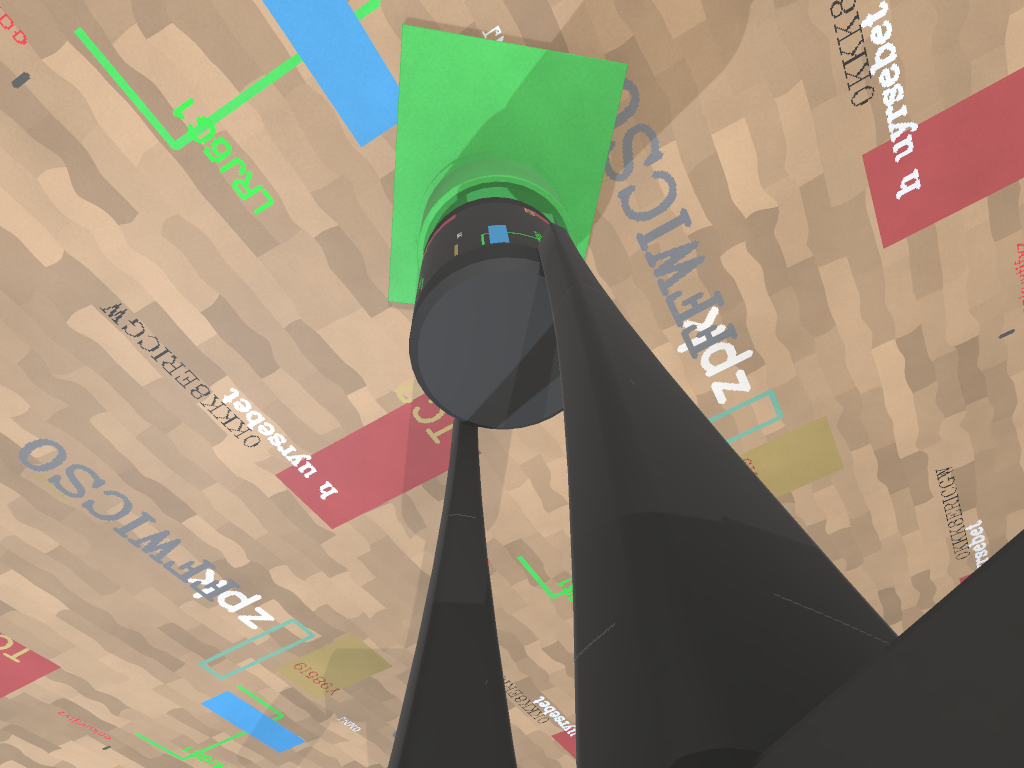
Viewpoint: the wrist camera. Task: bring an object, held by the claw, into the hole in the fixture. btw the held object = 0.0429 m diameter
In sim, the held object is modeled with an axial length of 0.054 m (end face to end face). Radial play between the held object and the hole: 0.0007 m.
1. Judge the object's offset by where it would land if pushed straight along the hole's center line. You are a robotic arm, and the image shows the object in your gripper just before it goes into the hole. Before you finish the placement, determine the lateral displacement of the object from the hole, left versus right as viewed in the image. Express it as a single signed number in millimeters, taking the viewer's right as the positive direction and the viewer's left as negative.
-1.4 mm
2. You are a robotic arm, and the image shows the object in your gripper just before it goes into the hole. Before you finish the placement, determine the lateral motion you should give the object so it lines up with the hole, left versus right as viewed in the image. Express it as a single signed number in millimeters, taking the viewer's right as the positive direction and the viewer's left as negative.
+1.4 mm
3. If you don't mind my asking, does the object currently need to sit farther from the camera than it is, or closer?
farther
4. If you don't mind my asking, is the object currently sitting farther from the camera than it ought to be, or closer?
closer
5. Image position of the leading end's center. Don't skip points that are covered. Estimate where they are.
(495, 268)
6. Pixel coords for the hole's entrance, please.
(497, 258)
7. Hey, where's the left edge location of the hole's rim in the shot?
(430, 269)
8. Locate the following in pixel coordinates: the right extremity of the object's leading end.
(559, 258)
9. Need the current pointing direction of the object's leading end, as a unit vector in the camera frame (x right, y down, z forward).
[-0.07, -0.52, 0.85]
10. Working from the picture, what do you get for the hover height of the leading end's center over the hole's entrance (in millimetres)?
16.1
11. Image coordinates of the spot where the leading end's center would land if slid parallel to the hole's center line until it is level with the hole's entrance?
(492, 251)
